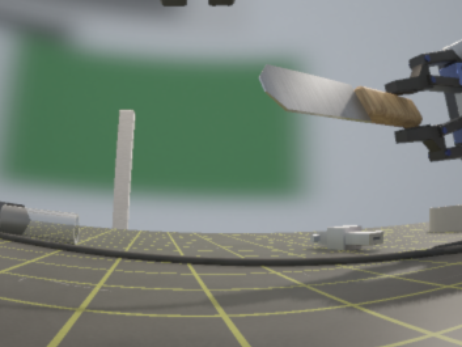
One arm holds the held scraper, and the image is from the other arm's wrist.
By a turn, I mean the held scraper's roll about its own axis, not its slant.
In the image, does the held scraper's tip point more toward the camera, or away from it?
toward
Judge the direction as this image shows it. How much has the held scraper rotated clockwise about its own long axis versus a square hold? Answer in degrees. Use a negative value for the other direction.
-25
